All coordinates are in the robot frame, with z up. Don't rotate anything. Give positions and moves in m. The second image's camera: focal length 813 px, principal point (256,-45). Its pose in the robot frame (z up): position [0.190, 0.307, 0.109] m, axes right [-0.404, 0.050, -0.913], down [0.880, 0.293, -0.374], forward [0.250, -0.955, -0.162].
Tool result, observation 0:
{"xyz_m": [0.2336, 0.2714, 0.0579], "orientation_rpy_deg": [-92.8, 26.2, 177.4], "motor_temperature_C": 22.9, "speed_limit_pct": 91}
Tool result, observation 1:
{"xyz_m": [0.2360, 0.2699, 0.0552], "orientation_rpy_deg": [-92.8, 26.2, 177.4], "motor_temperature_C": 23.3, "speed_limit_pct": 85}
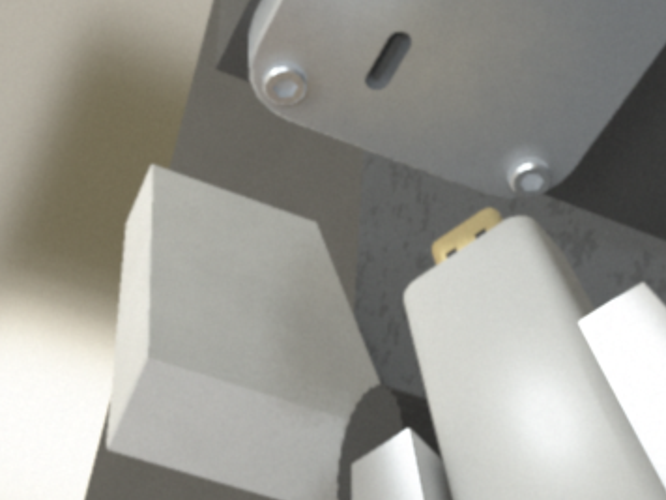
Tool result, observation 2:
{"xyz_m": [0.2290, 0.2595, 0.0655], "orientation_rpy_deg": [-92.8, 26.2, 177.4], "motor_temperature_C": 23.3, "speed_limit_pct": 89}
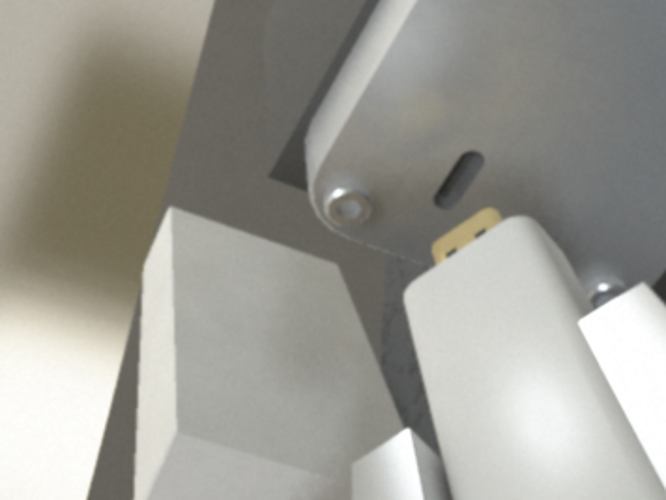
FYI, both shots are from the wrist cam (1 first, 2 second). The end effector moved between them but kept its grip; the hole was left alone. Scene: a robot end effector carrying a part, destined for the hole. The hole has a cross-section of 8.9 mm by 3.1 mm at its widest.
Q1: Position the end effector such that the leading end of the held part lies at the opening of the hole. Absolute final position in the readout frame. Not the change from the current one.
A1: [0.2278, 0.2506, 0.0640]
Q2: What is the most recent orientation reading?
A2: [-92.8, 26.2, 177.4]
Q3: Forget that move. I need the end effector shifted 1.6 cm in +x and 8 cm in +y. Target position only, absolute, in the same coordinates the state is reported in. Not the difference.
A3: [0.2450, 0.3395, 0.0655]
